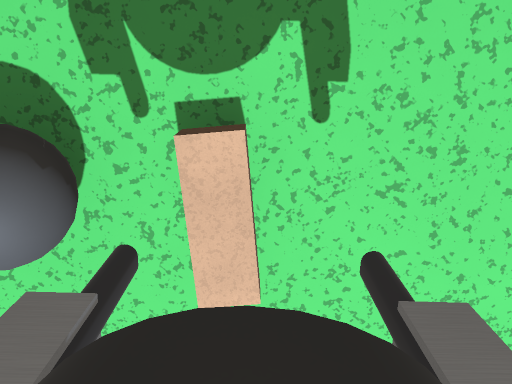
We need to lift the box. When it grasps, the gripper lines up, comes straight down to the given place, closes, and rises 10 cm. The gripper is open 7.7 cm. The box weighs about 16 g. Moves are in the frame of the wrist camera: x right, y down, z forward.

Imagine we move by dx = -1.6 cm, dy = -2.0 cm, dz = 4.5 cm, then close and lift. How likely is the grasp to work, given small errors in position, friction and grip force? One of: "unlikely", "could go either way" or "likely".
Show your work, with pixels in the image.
Open fingertips: (132, 198) and (298, 203)
Their height above the table: 2.6 cm
Way in: clear.
Between the pads: nothing. They close 0.4 cm short of it.
Answer: unlikely
